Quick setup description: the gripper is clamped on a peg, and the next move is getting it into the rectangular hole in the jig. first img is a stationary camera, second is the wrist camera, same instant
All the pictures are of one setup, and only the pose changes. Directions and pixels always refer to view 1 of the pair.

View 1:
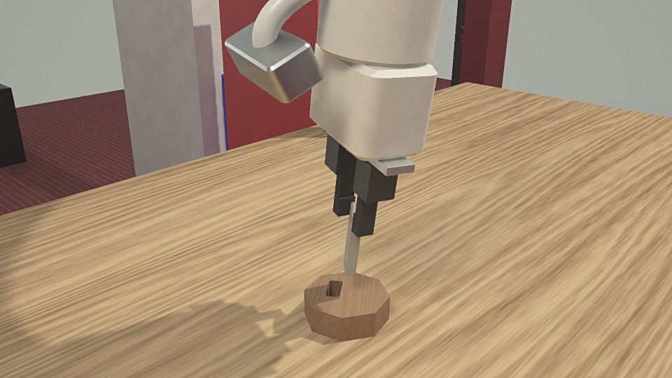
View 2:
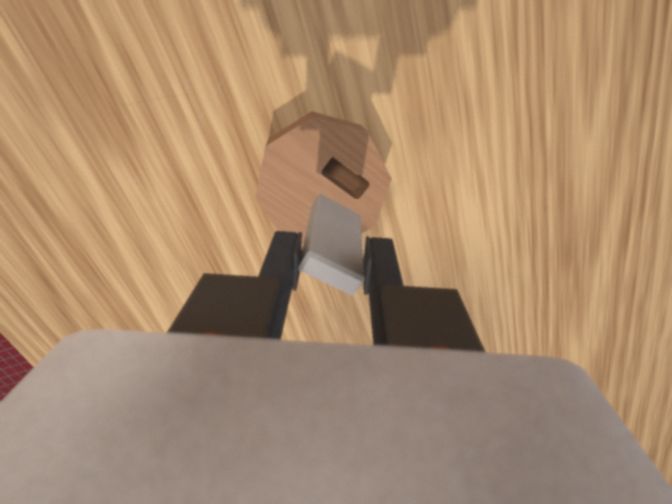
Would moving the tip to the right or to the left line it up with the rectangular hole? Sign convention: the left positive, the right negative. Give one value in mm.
10.8

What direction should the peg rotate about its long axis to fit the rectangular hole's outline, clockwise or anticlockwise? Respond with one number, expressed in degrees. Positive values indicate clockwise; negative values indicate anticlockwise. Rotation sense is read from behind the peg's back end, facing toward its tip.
9

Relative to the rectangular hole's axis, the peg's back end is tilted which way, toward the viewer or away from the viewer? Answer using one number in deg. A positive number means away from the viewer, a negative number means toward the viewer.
-5
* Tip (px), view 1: (349, 268)
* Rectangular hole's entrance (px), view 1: (334, 288)
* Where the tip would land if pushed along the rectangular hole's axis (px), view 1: (348, 289)

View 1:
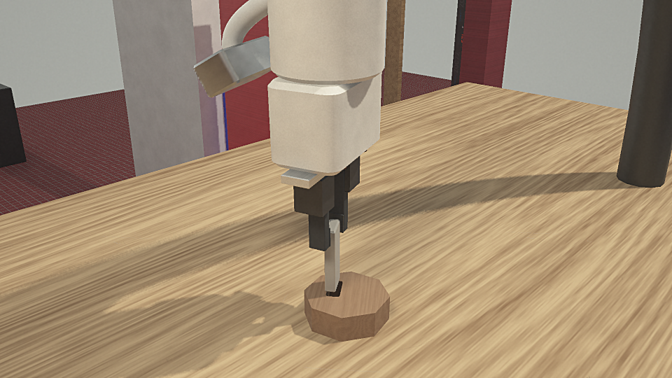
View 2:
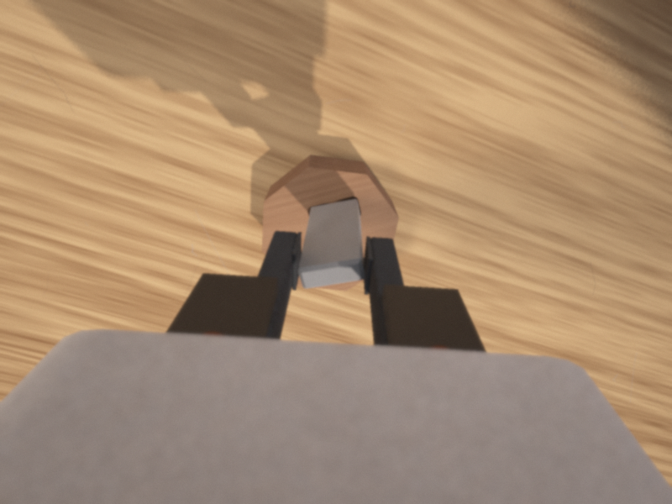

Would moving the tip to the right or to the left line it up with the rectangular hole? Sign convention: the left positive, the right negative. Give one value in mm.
-1.5

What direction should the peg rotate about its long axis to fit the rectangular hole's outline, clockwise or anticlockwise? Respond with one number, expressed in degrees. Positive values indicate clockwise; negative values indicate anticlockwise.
-3

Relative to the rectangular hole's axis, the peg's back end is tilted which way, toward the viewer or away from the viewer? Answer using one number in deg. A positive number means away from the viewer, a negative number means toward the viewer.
-2
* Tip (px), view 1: (332, 285)
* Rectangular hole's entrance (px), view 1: (334, 288)
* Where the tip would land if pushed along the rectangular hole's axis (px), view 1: (332, 287)

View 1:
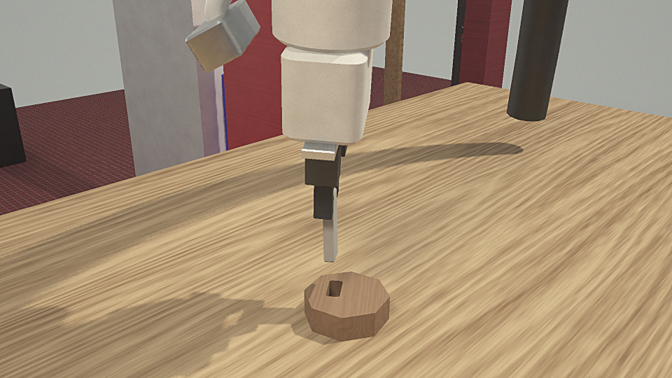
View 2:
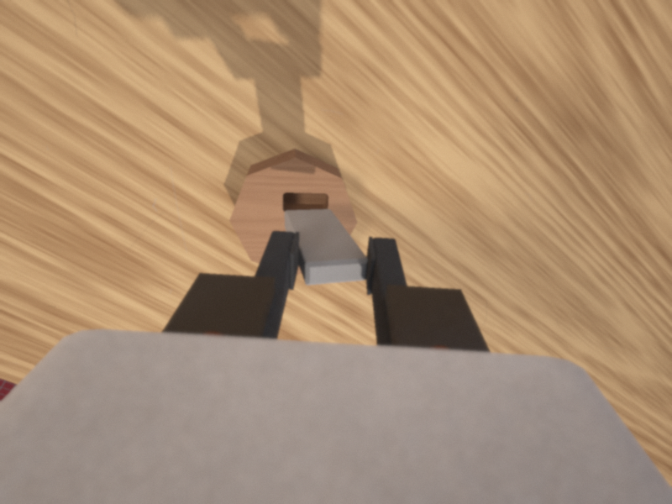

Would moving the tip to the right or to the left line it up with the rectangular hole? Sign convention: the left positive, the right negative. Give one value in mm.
-2.6

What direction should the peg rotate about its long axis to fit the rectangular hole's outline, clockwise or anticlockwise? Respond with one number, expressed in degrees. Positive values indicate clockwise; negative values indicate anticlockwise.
0

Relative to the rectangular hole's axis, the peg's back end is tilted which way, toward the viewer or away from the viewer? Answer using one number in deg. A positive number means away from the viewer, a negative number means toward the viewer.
8
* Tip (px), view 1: (331, 257)
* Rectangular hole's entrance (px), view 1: (334, 288)
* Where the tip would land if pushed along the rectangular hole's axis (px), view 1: (330, 288)
